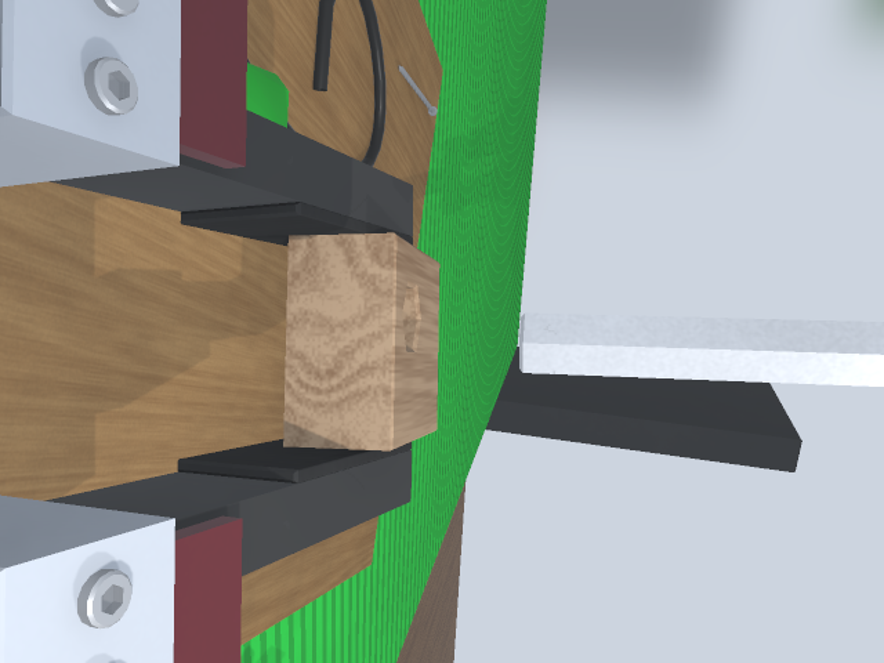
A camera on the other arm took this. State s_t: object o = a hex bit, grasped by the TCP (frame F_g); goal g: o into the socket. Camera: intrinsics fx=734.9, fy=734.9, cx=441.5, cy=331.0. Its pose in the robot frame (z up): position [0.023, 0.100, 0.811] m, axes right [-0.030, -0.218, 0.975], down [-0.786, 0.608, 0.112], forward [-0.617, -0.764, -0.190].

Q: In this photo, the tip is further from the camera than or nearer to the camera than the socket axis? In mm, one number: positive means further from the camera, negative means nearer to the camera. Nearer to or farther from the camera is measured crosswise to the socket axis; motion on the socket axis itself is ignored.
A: -0.2

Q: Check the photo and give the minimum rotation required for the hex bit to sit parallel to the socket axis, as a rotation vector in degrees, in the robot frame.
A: [-1, 2, 0]

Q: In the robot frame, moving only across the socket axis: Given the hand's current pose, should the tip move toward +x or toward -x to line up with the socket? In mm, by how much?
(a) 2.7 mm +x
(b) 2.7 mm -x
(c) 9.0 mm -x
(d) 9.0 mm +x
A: a

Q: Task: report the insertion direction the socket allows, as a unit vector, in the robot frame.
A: [-0.09, 0.06, -0.99]

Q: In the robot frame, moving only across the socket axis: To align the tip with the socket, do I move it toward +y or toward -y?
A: -y

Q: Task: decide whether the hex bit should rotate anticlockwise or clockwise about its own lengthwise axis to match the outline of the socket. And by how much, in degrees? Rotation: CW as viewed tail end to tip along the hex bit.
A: Clockwise, 2.1 degrees

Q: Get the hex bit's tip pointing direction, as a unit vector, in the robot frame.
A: [-0.05, 0.07, -1.00]

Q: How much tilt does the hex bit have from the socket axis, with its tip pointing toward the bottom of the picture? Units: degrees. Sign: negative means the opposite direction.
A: -1.2

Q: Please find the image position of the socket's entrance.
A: (412, 317)

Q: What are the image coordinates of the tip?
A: (520, 342)

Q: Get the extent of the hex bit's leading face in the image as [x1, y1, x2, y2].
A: [519, 317, 522, 368]

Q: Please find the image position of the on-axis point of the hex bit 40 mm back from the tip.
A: (811, 351)

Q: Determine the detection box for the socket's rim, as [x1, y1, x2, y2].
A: [403, 285, 419, 348]

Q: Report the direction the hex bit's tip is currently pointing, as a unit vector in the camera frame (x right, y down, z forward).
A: [-0.99, -0.03, 0.16]

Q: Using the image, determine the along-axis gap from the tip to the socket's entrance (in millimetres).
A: 16.5 mm

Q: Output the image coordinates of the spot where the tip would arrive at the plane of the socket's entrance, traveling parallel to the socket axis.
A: (411, 341)
